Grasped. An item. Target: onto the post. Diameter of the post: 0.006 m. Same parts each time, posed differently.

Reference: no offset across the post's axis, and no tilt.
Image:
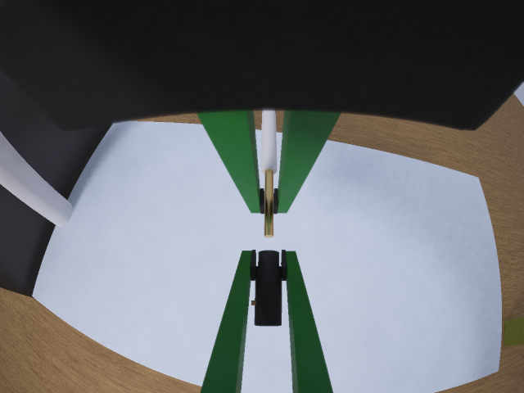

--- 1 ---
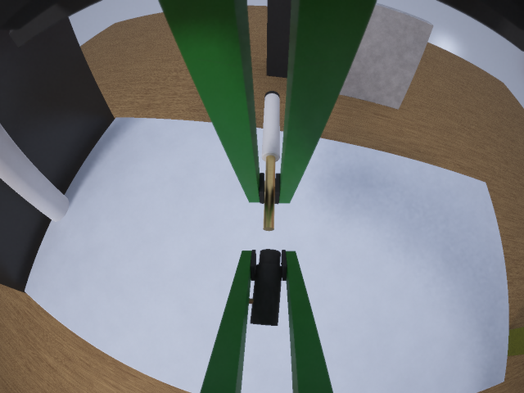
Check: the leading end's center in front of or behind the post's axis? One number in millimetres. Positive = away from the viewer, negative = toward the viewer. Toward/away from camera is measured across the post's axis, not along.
20.4
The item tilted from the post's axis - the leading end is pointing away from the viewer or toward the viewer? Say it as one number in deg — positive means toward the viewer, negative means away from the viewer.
-2.6
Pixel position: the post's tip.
(268, 229)

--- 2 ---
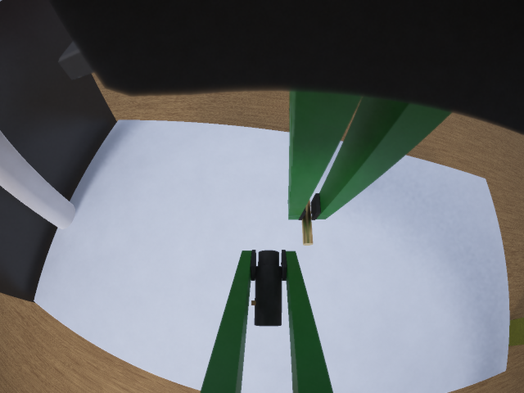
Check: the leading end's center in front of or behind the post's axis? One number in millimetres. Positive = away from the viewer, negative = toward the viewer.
7.0
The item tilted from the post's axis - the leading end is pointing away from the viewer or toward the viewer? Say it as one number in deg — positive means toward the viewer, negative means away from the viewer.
0.0
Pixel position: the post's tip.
(307, 244)

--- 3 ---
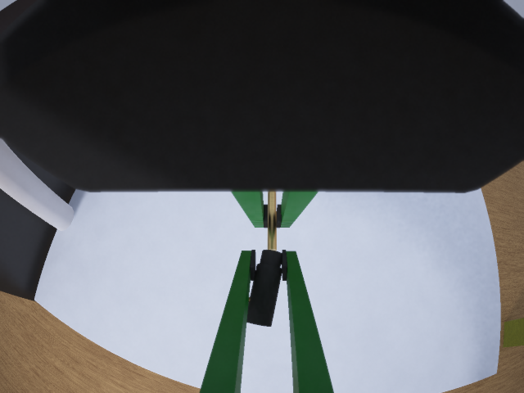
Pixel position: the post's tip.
(272, 250)

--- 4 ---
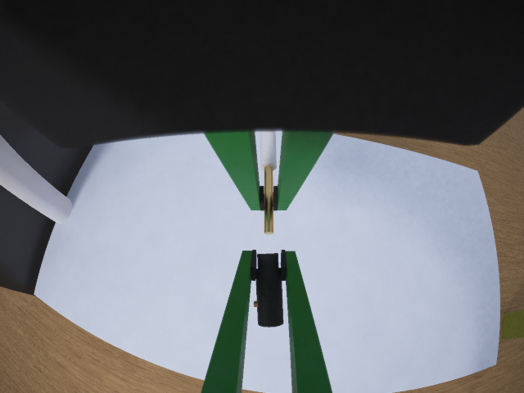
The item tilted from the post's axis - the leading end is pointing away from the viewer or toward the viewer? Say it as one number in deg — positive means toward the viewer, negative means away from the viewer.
10.3
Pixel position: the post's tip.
(268, 233)

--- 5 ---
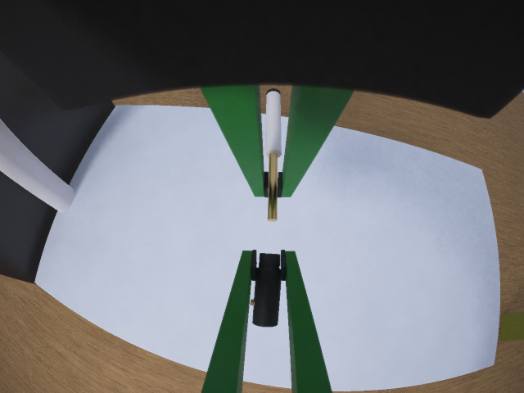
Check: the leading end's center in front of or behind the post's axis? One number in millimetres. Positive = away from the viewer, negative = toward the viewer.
3.0
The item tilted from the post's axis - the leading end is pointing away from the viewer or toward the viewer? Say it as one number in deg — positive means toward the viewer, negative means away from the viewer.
9.2
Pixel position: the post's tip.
(272, 220)

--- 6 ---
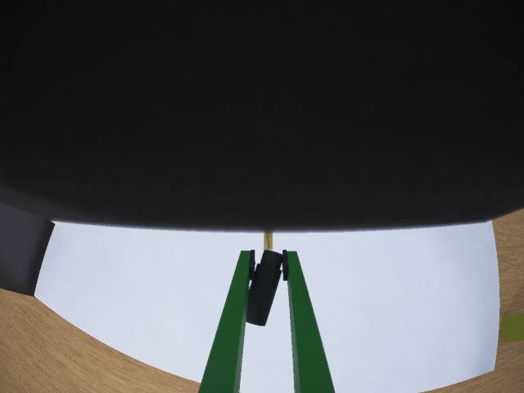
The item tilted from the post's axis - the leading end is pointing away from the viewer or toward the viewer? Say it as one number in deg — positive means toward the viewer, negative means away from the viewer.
1.2
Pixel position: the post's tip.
(268, 249)
